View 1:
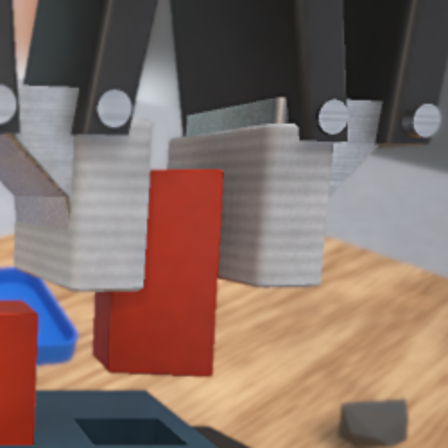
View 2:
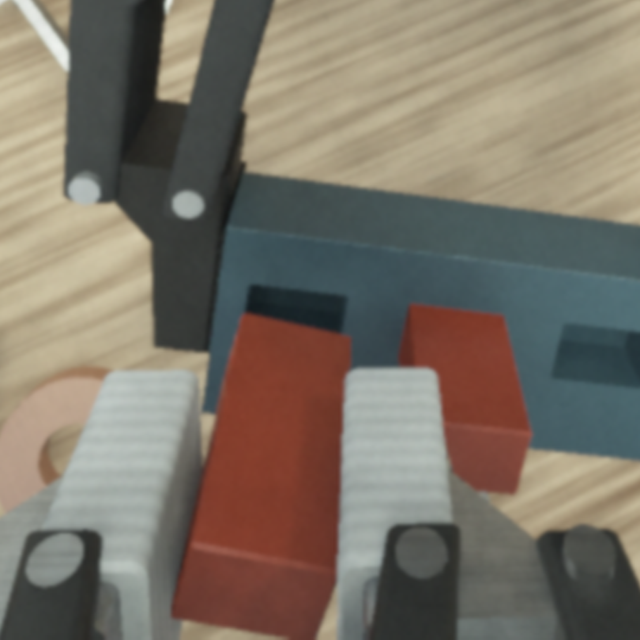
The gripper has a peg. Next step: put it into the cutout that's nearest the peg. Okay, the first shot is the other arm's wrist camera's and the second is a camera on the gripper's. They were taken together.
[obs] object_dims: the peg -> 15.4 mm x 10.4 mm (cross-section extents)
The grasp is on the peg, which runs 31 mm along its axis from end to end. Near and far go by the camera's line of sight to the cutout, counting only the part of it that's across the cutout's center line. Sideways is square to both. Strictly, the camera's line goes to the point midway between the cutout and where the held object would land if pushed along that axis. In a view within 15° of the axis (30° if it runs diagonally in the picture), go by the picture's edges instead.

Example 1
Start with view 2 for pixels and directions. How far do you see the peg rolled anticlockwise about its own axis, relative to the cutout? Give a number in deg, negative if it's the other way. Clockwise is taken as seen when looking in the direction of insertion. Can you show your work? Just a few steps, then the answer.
Across its tip, its midline runs from (234, 341) to (342, 364)
Matched to the cutout, that would run from (233, 346) to (343, 359)
So it's rolled about 7° clockwise
=> -7
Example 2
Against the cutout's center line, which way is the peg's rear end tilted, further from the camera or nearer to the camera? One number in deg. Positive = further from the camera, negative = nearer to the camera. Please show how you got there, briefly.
Tip at (288, 353)
30 mm back along its center line: (255, 588)
If it were straight, that would be at (258, 579)
The difference has a component of 9.8 px further from the camera
At about 7.81 px/mm, that's 9.8 / 7.81 = 1.3 mm
Its rear end leans asin(1.3 / 30) = 2° that way, so its tip points nearer to the camera
=> 2
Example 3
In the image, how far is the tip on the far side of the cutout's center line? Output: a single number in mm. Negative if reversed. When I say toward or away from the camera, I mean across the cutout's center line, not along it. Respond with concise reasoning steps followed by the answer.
View 2: tip at (288, 353), cutout at (294, 318)
View 1: tip at (148, 366), cutout at (127, 430)
Let g be the gap along the axis, d the offset away from view 2's camera, and s the offset to the right in view 2
s ≈ -0.1 mm
In view 2 it looks 4.3 mm out along the axis: 0.64 g + 0.77 d = 4.3
In view 1 it looks 10.3 mm out along the axis: 0.92 g + 0.35 d - 0.17 s = 10.3
Solving: g = 13.2 mm, d = -5.4 mm
=> -5.4
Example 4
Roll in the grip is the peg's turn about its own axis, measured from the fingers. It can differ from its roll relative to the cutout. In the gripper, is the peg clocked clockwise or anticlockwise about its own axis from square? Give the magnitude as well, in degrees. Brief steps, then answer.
Across its tip, its midline runs from (234, 341) to (342, 364)
Square in the fingers, that would run from (232, 353) to (344, 353)
So it's rolled about 15° clockwise
=> Clockwise, 15°
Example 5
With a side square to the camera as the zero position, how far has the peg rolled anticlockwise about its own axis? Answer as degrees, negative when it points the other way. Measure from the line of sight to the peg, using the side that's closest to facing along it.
-8
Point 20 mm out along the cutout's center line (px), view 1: (134, 317)
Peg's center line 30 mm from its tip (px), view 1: (157, 176)
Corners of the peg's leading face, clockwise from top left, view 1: (91, 356), (185, 359), (214, 378), (107, 373)
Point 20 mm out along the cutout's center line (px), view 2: (279, 427)
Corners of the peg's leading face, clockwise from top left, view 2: (242, 310), (352, 335), (332, 394), (225, 371)
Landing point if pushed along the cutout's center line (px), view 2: (297, 288)
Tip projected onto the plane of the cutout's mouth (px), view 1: (143, 446)
